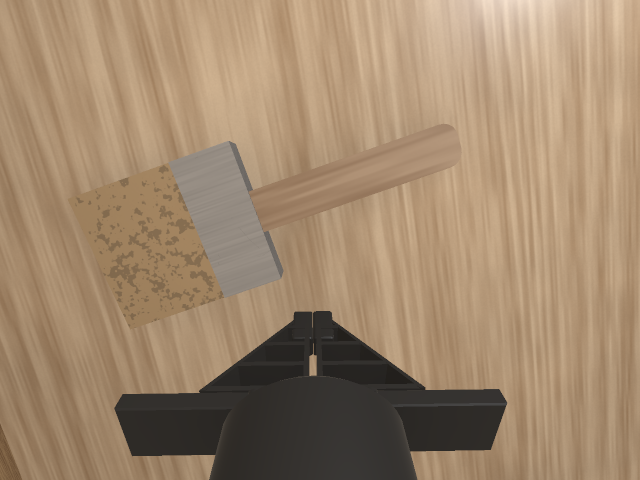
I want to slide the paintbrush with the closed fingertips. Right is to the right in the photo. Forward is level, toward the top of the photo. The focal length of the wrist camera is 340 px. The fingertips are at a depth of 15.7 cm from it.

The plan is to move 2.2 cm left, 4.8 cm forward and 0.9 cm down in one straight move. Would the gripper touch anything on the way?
Yes
